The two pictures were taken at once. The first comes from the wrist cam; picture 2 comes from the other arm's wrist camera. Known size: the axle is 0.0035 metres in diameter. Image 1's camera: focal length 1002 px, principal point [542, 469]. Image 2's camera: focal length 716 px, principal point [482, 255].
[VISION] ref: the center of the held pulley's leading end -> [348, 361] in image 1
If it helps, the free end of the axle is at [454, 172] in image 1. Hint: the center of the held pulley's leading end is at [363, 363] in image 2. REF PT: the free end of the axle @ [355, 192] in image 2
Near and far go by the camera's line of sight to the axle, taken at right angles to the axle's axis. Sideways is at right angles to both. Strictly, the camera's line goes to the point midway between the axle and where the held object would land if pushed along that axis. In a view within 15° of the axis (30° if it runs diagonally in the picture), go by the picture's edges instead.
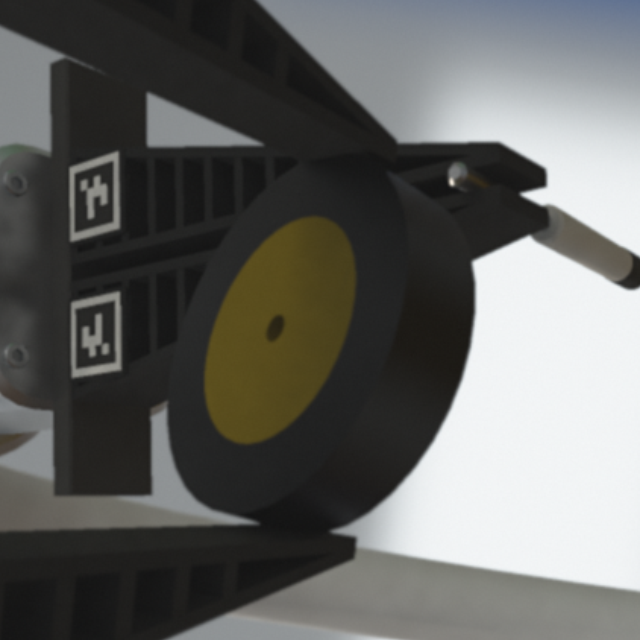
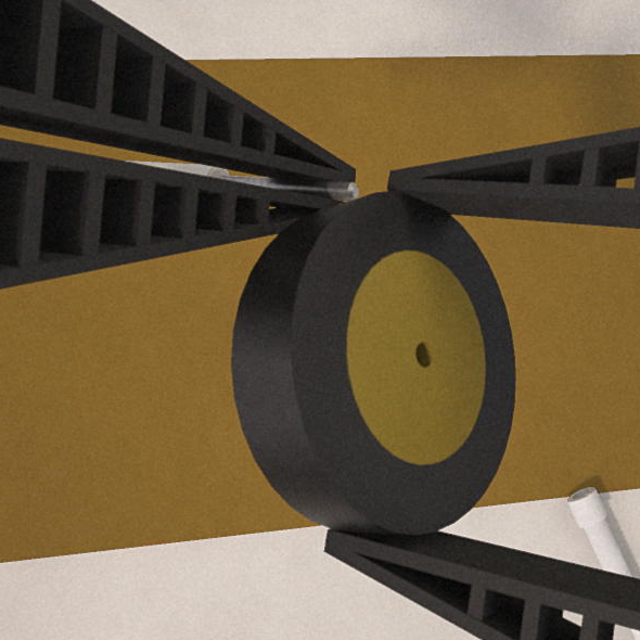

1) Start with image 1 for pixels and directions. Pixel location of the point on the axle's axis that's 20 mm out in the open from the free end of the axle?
[376, 128]

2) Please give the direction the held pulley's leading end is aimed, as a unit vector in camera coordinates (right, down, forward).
[0.63, 0.27, 0.73]

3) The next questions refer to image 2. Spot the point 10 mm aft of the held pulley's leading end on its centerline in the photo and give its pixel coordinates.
[410, 356]

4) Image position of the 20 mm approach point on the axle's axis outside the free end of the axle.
[455, 198]

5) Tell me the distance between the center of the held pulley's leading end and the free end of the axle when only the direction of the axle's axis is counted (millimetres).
11.6 mm

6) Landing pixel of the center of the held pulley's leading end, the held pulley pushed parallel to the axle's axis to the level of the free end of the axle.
[303, 353]

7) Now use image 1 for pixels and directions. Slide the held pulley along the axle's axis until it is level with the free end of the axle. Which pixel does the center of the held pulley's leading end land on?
[394, 370]

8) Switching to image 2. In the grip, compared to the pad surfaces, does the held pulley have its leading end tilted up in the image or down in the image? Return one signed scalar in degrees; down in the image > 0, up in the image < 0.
12

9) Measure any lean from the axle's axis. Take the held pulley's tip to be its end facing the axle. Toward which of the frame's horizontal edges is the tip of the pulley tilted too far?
Toward the bottom edge

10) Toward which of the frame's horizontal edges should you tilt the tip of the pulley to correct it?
Toward the top edge

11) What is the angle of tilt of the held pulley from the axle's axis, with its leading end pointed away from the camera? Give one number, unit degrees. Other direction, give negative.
15

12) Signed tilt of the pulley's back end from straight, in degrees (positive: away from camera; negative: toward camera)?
-15°

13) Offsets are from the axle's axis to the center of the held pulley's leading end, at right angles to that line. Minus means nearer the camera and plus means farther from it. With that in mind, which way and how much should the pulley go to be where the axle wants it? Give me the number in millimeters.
+10.6 mm
